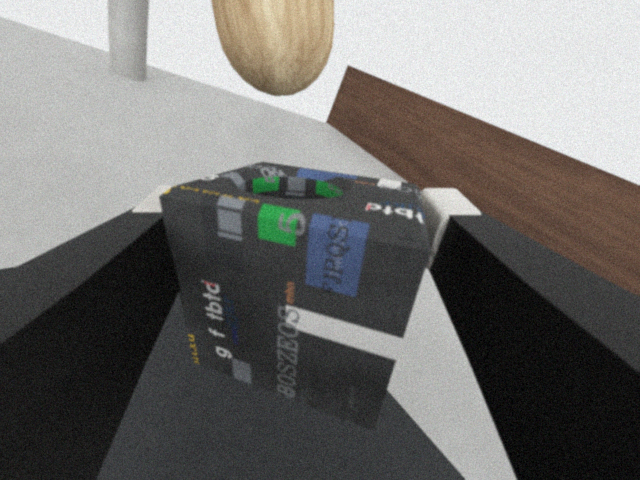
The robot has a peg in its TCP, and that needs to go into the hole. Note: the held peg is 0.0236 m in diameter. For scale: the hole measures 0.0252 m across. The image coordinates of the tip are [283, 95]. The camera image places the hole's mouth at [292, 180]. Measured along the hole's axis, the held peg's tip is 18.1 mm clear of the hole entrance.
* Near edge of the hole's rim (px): [293, 195]
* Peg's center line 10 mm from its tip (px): [277, 39]
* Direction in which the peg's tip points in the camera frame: [0.04, 0.89, 0.45]
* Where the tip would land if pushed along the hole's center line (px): [282, 176]
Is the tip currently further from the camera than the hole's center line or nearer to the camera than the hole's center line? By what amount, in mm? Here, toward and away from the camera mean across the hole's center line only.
Further, 3.7 mm
